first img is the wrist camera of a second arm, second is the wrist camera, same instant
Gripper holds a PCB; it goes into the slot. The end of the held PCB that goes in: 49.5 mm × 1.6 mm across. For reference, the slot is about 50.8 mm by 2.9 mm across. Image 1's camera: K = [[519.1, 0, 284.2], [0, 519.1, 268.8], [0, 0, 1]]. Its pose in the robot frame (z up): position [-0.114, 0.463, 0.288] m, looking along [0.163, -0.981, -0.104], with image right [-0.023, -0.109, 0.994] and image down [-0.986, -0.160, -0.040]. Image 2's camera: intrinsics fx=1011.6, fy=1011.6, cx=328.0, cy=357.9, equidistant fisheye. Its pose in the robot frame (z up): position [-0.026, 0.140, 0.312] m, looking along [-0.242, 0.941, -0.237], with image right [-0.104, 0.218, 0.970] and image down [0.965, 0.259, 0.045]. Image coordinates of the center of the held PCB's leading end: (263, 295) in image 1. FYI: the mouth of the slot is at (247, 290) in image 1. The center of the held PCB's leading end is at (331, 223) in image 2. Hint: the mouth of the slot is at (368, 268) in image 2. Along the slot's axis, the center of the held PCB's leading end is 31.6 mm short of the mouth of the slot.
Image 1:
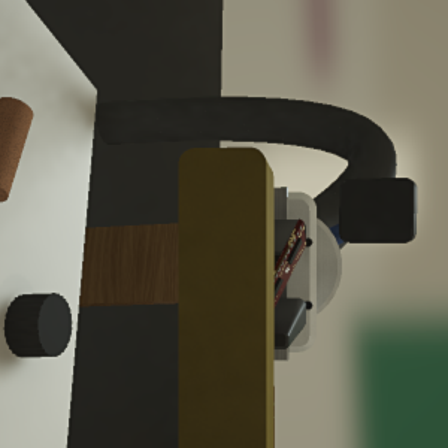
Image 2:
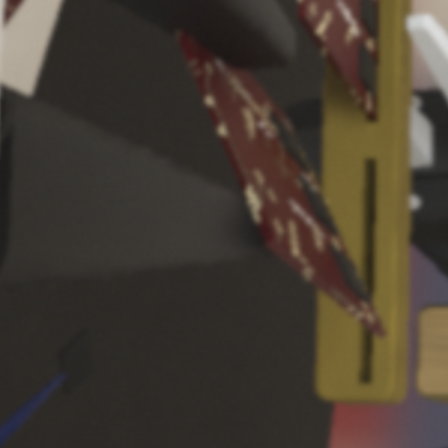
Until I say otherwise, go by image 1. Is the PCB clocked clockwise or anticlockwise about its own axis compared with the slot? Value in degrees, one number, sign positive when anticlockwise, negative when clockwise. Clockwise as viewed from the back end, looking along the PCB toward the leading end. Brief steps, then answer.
Across its leading end, its midline runs from (225, 369) to (300, 221)
Matched to the slot, that would run from (262, 379) to (263, 212)
So it's rolled about 27° anticlockwise
So: 27

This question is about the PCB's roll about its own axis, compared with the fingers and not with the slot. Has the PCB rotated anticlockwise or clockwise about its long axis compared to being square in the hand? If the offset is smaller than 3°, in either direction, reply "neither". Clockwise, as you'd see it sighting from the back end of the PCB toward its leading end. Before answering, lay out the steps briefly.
Across its leading end, its midline runs from (225, 369) to (300, 221)
Square in the fingers, that would run from (262, 379) to (263, 212)
So it's rolled about 27° anticlockwise
So: anticlockwise

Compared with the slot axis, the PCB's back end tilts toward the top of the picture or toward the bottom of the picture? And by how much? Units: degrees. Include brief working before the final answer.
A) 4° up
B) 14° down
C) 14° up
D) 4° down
Leading end at (263, 295)
50 mm back along its center line: (275, 297)
If it were straight, that would be at (278, 288)
The difference has a component of 9.0 px toward the bottom of the picture
At about 2.58 px/mm, that's 9.0 / 2.58 = 3.5 mm
Its back end leans asin(3.5 / 50) = 4° that way, so its leading end points toward the top of the picture
So: D

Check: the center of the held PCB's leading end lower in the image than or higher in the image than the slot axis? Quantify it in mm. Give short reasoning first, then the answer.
Leading end at (263, 295), slot at (247, 290)
Gap along the axis ≈ 31.6 mm
Pushed straight in, it lands at (246, 301)
Its miss has a component of 11.6 px toward the bottom of the picture
Scale that way ≈ 4.34 px/mm
Offset = 11.6 / 4.34 = 2.7 mm
So: lower, 2.7 mm

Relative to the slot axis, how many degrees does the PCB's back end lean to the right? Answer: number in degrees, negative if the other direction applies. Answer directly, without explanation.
-1

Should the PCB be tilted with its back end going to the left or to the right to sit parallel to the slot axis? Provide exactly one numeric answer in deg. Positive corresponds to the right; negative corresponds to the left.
1
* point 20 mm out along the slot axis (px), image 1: (258, 287)
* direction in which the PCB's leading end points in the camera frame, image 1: [-0.05, -0.07, -1.00]
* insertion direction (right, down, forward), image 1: [-0.08, 0.00, -1.00]
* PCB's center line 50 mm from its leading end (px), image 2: (237, 124)
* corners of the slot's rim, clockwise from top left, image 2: (364, 158), (376, 157), (371, 383), (358, 383)
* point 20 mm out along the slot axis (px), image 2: (346, 249)
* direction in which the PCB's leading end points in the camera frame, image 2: [0.28, 0.17, 0.95]
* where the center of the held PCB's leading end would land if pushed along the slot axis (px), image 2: (368, 256)
